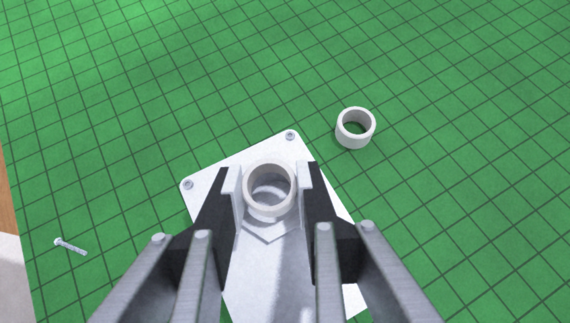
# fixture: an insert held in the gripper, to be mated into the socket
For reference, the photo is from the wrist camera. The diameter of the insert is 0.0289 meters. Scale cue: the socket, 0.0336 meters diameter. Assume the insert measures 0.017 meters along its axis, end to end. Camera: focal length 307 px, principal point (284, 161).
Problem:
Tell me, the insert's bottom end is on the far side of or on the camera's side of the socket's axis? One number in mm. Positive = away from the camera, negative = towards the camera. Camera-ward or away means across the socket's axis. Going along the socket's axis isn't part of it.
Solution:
-0.2
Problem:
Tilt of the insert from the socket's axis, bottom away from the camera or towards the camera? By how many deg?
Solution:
away, 7°
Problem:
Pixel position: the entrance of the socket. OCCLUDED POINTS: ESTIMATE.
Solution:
(271, 193)
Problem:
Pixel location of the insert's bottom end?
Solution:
(271, 191)
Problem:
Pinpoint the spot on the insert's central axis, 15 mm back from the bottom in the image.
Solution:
(269, 185)
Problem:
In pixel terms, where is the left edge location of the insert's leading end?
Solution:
(246, 197)
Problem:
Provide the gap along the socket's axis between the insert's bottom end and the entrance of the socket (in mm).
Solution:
4.0 mm
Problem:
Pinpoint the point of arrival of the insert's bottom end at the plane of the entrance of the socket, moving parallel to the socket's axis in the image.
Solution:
(271, 193)
